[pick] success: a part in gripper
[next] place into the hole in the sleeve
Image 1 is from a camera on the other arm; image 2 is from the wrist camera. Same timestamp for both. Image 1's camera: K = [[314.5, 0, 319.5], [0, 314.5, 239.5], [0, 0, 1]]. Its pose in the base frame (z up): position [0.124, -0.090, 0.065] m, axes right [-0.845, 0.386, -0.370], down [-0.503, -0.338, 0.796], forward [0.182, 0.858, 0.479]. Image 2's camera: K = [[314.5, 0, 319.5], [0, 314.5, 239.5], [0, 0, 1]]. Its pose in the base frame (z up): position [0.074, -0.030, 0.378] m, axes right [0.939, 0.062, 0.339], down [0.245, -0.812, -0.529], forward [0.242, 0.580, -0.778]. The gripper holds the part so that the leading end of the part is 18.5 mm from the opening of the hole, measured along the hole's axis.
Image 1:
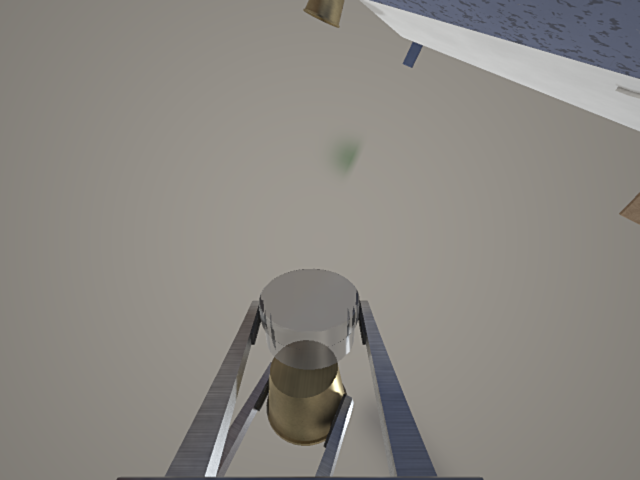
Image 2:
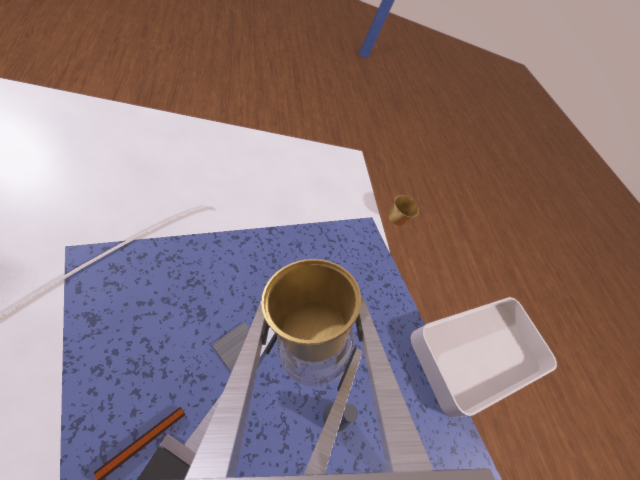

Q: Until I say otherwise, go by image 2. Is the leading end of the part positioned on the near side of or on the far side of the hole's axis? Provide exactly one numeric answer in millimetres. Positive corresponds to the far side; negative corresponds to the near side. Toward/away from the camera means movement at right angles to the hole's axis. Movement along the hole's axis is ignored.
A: -7.4
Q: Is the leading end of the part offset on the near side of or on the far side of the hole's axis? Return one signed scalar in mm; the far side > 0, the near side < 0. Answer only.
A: -7.4
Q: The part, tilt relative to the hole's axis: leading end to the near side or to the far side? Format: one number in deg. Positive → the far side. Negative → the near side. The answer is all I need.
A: -3
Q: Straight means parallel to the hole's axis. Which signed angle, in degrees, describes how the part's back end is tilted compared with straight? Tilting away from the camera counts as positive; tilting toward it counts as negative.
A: +3°
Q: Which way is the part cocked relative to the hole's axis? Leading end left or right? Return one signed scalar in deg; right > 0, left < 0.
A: 0
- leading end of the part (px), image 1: (304, 366)
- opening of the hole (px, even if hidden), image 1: (310, 333)
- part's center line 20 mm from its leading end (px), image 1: (306, 389)
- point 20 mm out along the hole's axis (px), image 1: (311, 359)
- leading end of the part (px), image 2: (314, 329)
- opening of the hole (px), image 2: (314, 331)
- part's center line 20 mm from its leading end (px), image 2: (312, 310)
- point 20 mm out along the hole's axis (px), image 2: (313, 316)
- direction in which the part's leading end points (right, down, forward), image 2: [0.03, 0.70, 0.71]
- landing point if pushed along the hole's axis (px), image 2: (315, 343)
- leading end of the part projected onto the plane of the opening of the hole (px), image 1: (303, 342)
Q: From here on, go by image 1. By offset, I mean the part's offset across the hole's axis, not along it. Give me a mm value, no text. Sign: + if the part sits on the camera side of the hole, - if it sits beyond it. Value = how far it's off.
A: 6.1
